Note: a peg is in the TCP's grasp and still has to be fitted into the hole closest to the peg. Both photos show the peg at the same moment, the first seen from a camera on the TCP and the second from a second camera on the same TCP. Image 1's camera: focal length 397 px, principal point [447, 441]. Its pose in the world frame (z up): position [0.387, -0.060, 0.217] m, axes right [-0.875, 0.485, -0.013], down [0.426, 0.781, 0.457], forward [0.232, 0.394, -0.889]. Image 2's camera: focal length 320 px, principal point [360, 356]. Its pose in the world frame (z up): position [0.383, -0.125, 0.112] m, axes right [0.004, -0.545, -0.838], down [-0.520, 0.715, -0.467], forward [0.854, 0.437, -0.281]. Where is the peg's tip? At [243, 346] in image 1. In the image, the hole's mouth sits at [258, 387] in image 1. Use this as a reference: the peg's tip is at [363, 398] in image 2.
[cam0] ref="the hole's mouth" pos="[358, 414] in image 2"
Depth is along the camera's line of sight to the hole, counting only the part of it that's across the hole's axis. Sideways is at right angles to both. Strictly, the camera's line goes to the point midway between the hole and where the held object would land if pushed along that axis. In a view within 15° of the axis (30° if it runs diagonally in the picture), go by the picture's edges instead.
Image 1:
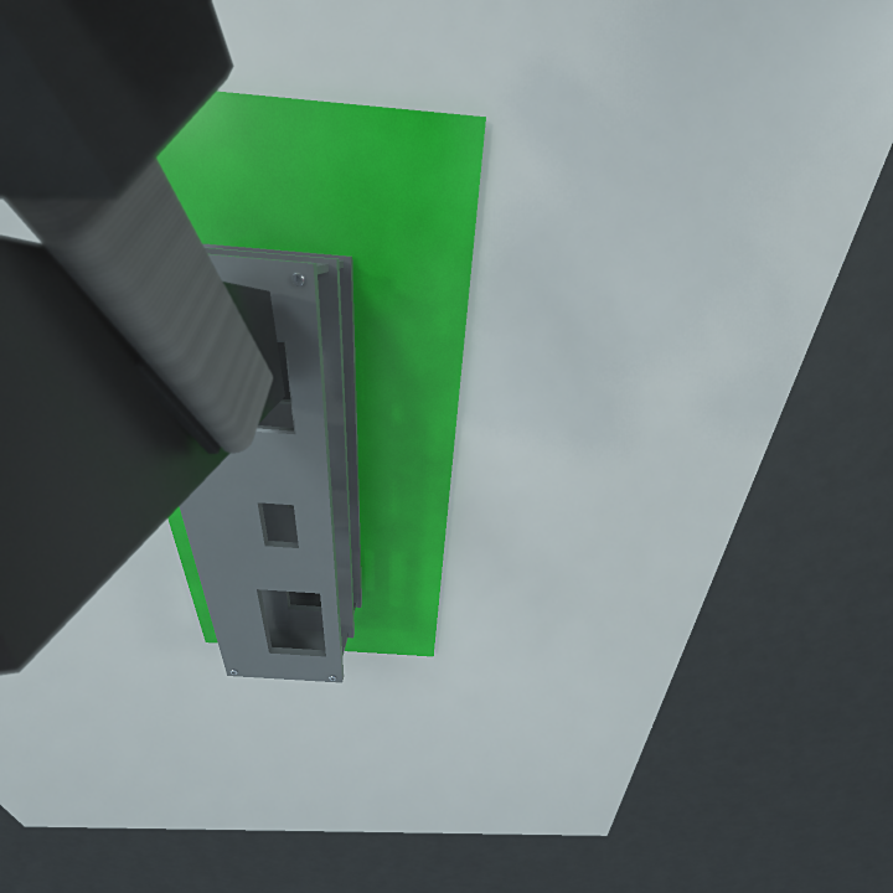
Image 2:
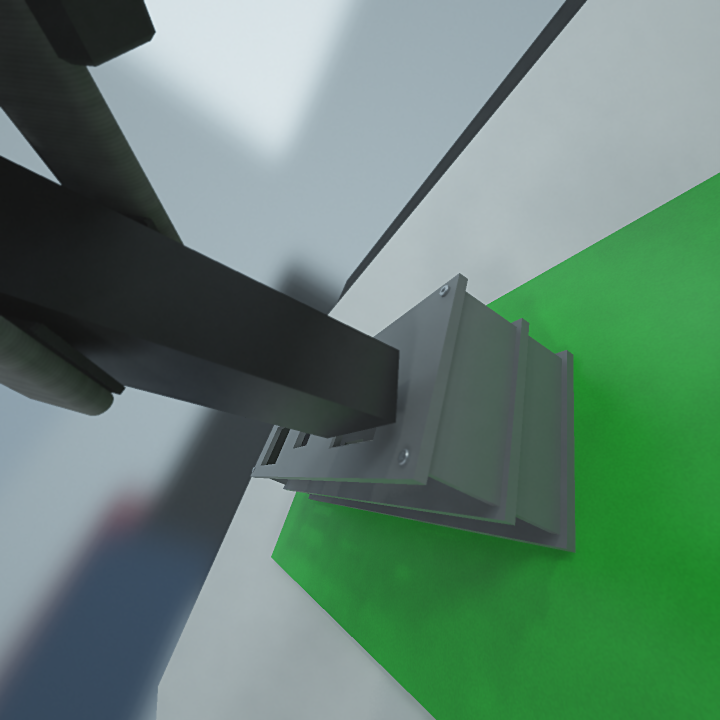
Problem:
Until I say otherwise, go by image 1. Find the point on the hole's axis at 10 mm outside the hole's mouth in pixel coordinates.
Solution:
[247, 396]
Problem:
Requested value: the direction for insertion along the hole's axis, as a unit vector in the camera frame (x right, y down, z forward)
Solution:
[0.01, -0.46, 0.89]
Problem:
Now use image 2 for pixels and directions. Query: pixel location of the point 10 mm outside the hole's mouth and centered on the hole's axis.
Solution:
[336, 404]
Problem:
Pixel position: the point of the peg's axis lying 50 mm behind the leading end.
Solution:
[218, 347]
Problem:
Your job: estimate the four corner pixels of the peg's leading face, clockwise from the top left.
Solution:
[339, 382], [399, 355], [396, 420], [332, 435]
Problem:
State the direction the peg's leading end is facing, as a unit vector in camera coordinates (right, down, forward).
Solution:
[0.79, 0.35, 0.50]
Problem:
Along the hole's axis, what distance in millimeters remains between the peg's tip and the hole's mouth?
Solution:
7.4 mm
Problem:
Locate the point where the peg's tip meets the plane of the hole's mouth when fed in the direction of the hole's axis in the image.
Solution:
[380, 407]
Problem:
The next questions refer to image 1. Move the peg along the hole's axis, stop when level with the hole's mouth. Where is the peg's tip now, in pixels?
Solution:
[253, 341]
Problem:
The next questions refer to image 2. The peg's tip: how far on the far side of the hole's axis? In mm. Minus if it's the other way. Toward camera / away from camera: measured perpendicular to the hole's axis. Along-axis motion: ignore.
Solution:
-17.5
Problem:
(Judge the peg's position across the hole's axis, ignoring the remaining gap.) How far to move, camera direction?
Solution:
17.5 mm away from the camera.
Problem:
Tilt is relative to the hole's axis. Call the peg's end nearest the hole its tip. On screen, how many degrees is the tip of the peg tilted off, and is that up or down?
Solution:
7°, up
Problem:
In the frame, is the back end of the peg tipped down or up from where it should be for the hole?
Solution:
down
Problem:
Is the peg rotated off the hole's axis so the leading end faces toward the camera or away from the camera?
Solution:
Away
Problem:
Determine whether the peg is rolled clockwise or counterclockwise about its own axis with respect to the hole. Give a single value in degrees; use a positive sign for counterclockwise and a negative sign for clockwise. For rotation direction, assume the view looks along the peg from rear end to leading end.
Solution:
4
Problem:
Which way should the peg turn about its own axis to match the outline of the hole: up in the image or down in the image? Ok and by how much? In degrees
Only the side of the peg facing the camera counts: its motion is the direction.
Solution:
Down, 4°
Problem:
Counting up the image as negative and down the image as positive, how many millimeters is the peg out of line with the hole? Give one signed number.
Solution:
-6.2 mm
